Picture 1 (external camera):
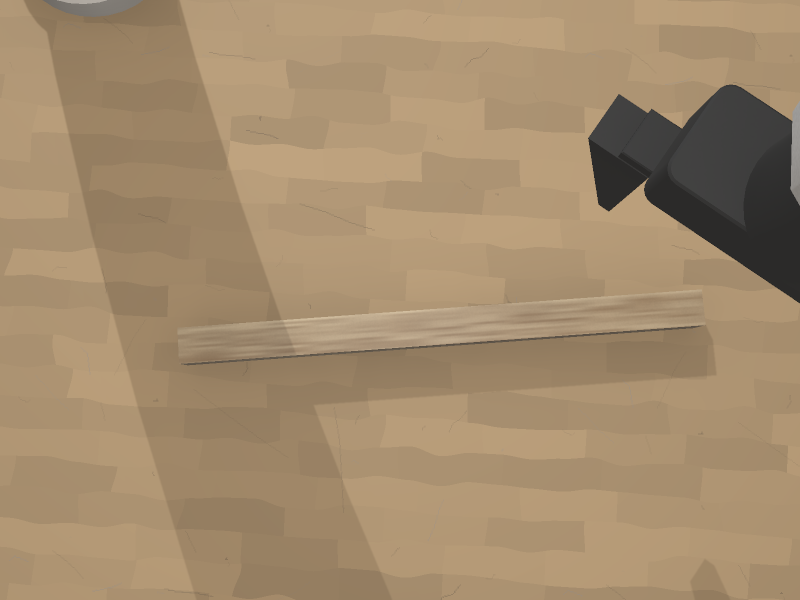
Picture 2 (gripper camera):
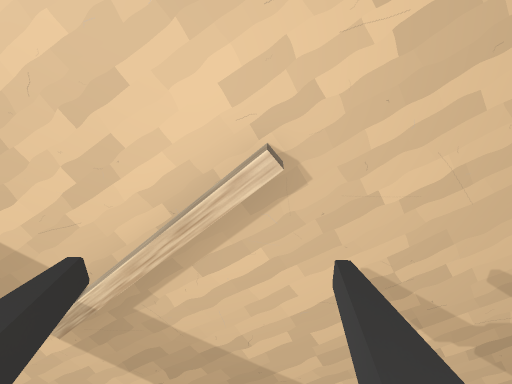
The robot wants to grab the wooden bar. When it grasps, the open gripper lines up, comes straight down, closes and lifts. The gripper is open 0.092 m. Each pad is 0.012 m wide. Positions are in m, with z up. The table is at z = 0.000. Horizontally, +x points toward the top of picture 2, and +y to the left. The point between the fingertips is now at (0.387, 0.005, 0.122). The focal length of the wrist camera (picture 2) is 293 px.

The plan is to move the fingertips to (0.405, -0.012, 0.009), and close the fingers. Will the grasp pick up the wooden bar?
No
